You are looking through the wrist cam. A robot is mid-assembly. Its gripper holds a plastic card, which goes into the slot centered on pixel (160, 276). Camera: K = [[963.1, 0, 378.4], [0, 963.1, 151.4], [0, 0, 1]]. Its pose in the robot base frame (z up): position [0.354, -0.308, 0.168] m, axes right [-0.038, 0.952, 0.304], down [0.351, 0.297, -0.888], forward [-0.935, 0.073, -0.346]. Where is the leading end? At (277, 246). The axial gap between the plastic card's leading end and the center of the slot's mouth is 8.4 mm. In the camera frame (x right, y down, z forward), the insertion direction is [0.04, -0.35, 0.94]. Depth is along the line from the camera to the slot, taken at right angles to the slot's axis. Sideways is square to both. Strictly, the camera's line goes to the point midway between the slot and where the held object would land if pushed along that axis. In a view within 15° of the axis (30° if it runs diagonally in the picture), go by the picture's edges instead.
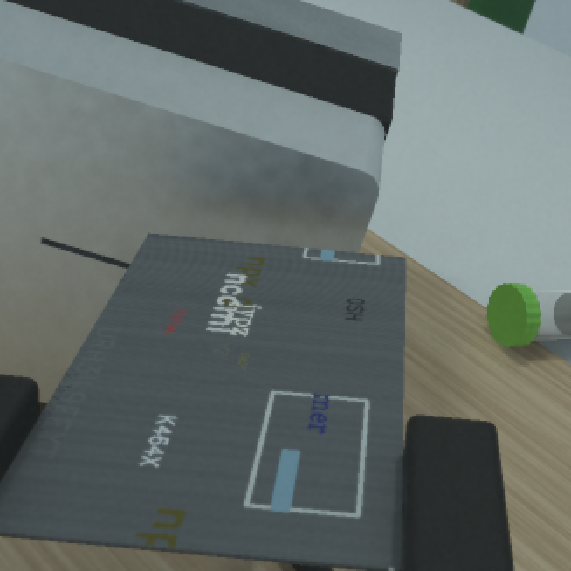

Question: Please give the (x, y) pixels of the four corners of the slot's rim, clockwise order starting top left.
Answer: (45, 238), (275, 307), (273, 312), (44, 244)
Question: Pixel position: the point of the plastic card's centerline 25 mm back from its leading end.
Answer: (259, 307)
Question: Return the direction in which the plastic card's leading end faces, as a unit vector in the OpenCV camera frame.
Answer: [0.03, -0.35, 0.93]
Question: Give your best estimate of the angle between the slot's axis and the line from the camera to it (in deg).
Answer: 31
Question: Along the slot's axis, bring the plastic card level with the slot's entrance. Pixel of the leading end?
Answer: (282, 229)
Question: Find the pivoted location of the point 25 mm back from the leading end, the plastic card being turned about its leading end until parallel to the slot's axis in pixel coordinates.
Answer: (258, 306)
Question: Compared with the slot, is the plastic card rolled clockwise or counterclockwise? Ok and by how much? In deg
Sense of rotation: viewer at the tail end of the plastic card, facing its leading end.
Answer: 13° counterclockwise
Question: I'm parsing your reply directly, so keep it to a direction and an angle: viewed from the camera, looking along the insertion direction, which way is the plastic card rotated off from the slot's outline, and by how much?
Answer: counterclockwise 13°
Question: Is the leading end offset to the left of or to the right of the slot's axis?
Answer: Right
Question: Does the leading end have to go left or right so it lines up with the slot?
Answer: Left
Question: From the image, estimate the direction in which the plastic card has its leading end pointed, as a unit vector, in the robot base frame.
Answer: [-1.00, 0.00, 0.00]
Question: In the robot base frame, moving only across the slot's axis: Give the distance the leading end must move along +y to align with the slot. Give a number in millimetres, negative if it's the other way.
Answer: -23
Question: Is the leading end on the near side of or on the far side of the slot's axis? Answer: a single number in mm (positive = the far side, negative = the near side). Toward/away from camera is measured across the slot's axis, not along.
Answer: -22
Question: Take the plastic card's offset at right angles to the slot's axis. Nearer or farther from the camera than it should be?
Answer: nearer
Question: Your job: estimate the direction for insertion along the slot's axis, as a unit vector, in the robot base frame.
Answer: [-1.00, 0.00, 0.00]
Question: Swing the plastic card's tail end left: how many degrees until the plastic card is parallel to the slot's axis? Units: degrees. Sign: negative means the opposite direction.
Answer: 0
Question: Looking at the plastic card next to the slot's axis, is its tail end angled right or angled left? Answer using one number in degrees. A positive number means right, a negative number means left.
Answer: 0
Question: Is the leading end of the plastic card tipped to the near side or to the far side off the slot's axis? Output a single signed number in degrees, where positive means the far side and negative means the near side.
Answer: 0
